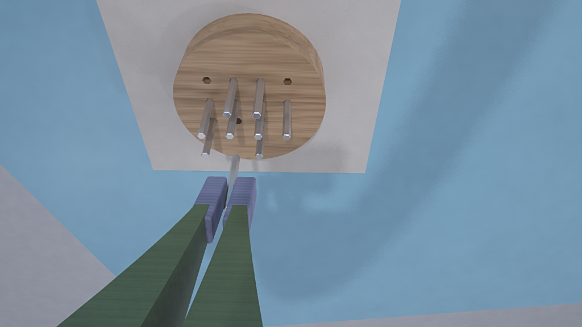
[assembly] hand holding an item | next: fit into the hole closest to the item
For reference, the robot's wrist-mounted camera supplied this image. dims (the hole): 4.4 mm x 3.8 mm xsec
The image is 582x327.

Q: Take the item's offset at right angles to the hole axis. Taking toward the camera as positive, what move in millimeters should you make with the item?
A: -5 mm

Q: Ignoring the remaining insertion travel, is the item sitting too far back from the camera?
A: No.

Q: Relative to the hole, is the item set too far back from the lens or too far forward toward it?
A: Too far forward toward the lens, 5 mm.

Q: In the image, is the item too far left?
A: No

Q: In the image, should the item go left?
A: Yes

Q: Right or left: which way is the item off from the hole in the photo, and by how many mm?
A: Right, 2 mm
